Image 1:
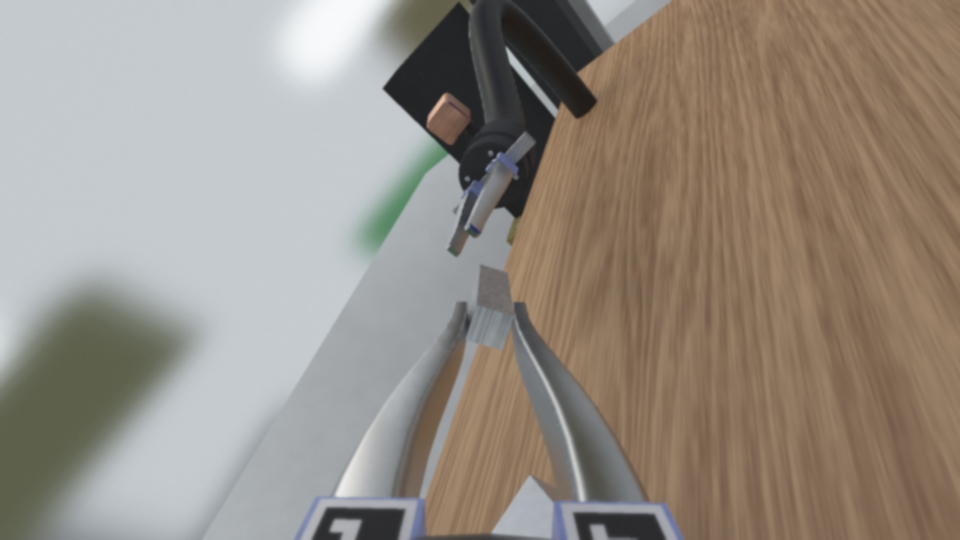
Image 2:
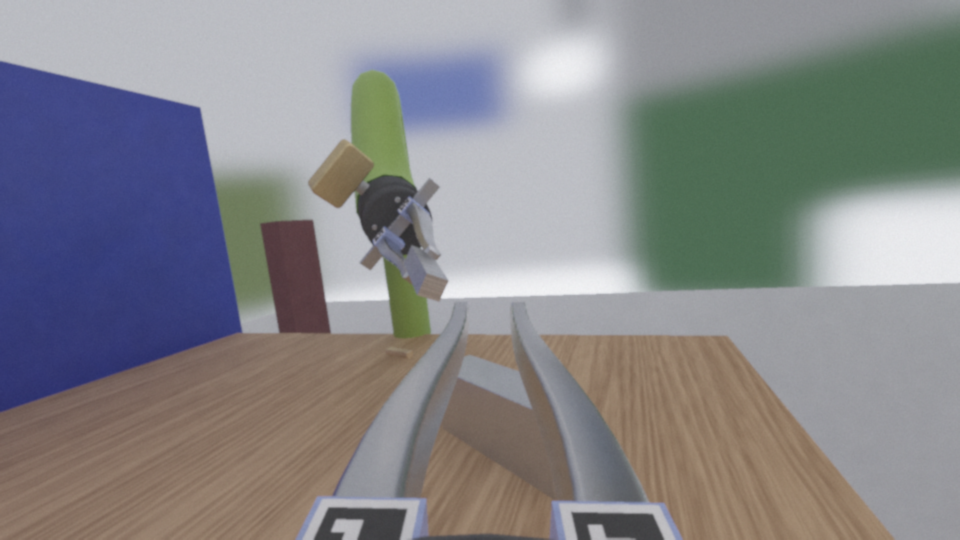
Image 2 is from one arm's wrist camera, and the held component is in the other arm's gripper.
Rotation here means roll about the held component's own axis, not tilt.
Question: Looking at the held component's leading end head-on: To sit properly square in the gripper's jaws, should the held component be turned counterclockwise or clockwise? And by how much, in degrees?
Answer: clockwise, 17 deg
